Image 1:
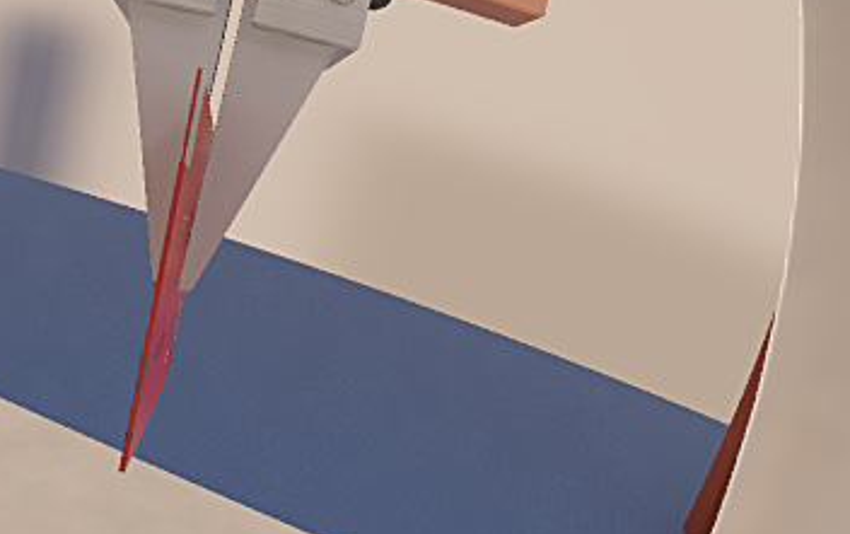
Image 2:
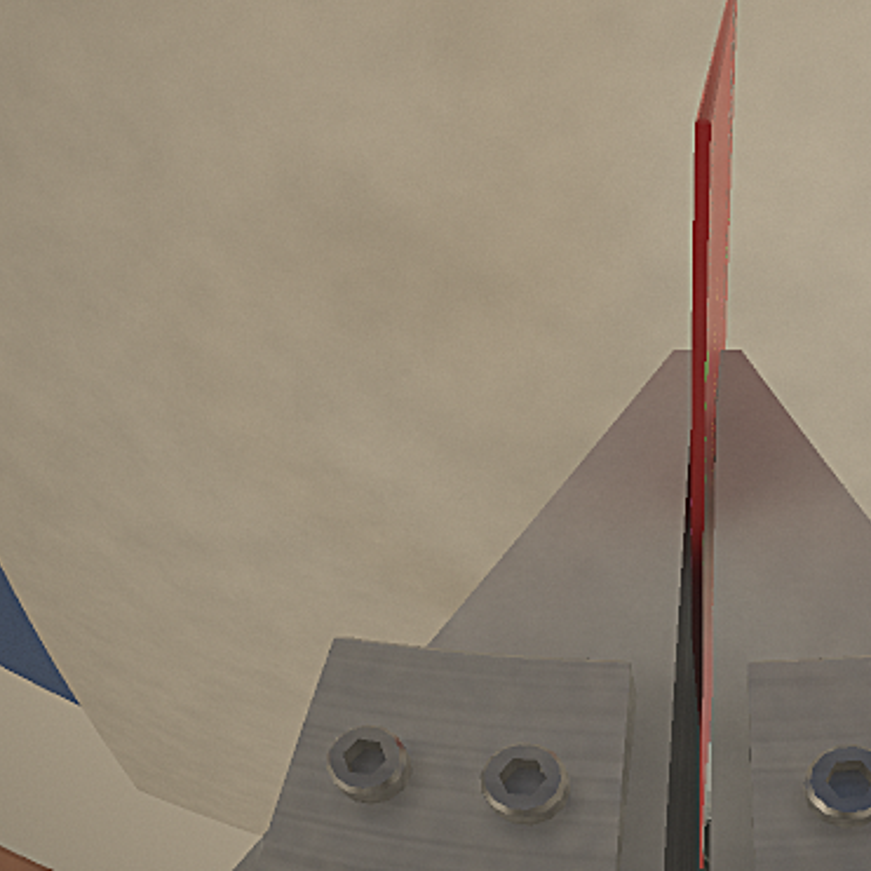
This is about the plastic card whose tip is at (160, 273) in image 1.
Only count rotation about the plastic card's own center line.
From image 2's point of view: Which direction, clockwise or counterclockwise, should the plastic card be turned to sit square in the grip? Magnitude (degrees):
Counterclockwise, 2°

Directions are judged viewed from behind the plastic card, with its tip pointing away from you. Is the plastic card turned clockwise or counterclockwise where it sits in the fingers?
Clockwise

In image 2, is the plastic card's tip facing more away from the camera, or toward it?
Away

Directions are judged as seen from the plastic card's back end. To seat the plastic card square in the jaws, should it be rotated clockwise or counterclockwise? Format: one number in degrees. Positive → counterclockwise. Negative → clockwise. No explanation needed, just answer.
+2
